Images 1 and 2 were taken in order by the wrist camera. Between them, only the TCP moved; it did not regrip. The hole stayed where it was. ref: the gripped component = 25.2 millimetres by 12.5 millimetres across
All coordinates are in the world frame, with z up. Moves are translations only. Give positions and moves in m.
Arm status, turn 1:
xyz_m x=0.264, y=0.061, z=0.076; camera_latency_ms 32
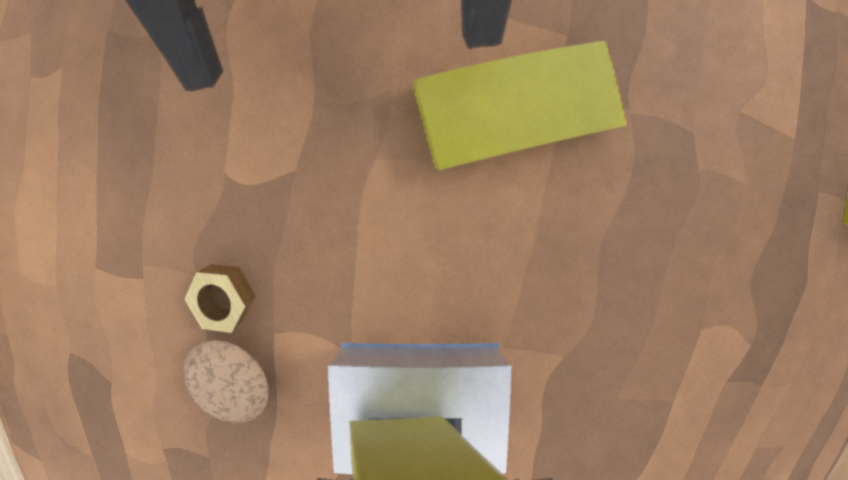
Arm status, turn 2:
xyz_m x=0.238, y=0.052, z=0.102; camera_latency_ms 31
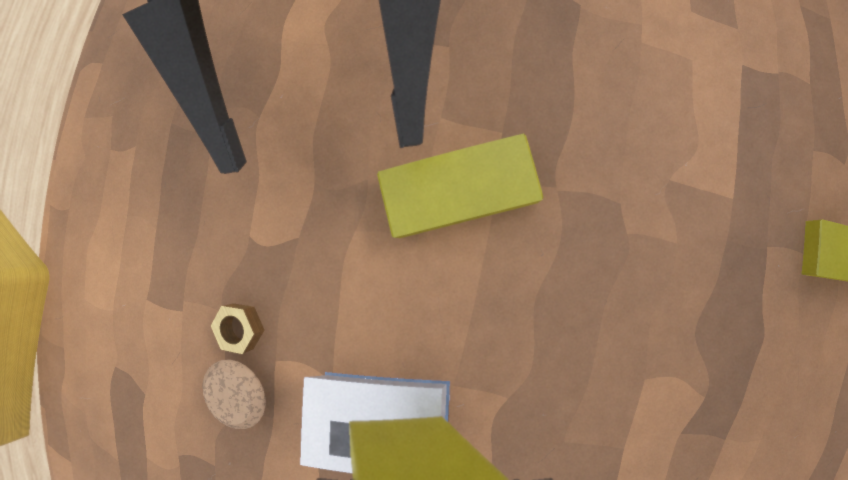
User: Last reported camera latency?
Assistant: 31 ms
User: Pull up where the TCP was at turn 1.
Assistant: x=0.264, y=0.061, z=0.076
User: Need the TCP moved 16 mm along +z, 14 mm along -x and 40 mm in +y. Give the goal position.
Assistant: x=0.224, y=0.092, z=0.118
